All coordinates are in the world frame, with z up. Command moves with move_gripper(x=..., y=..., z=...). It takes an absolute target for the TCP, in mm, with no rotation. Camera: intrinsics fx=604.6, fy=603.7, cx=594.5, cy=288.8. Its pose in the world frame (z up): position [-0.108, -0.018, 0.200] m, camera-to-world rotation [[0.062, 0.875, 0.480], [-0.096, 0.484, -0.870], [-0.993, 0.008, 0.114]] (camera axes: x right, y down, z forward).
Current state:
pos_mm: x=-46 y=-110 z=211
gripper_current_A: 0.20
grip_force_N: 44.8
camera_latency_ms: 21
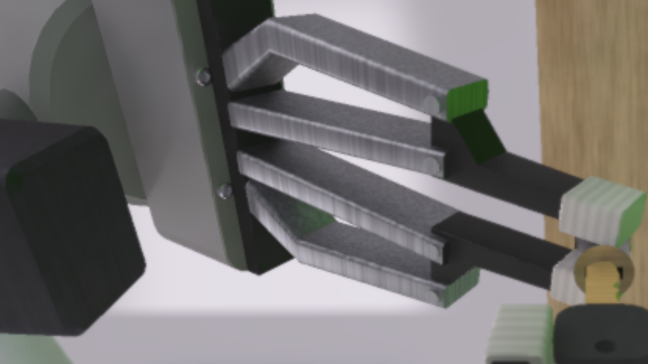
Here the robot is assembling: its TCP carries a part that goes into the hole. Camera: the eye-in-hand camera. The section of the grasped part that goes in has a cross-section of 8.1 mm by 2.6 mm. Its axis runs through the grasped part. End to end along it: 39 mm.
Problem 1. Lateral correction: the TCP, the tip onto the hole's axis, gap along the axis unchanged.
move_gripper(x=-44, y=-110, z=211)
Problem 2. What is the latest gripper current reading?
0.20 A
